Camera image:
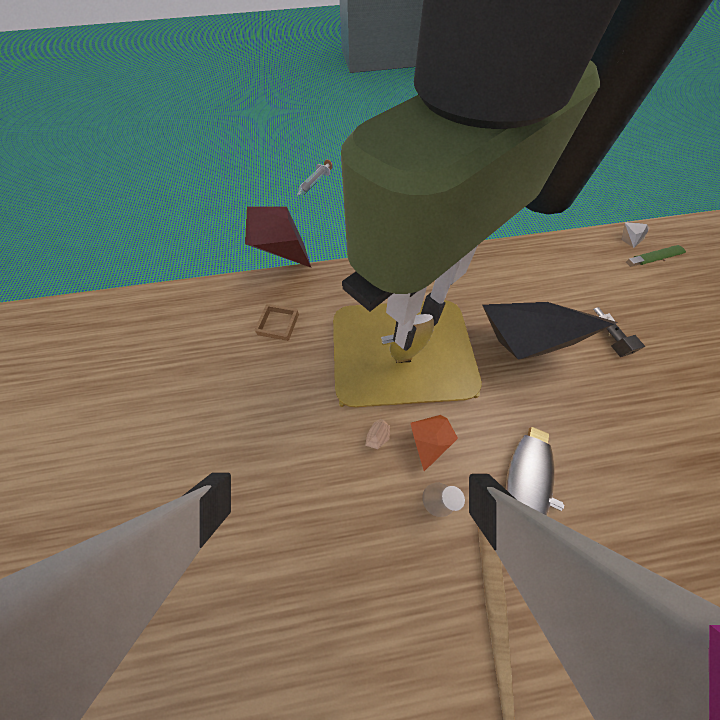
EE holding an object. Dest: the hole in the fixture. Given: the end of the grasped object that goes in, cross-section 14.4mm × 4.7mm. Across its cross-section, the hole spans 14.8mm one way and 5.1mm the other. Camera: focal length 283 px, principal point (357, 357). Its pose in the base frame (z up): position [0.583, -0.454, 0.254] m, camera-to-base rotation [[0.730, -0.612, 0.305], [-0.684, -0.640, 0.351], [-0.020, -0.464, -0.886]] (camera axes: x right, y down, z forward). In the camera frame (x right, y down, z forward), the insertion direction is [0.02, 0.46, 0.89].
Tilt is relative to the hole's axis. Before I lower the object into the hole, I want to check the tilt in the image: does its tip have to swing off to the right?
Yes

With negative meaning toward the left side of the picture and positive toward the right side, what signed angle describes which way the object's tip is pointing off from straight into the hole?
-2°

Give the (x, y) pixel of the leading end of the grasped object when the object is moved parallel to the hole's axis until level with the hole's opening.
(403, 360)

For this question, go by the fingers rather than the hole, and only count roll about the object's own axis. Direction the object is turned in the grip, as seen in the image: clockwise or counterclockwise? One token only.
clockwise

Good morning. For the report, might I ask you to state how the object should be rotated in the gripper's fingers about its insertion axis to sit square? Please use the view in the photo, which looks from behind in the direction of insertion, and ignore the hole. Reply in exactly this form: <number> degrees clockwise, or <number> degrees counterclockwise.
31 degrees counterclockwise

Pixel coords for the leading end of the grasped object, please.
(403, 359)

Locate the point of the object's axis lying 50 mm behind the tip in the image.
(411, 336)

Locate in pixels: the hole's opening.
(403, 360)

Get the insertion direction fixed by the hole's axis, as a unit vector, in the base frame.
[0.00, 0.00, -1.00]

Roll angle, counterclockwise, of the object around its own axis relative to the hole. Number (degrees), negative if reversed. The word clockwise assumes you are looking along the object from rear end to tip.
9

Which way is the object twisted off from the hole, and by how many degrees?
Counterclockwise, 9°

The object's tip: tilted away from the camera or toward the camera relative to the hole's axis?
Away

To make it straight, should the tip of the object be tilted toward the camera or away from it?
The tip should be tilted 5° toward the camera.

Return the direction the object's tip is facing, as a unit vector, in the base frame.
[0.06, 0.07, -1.00]
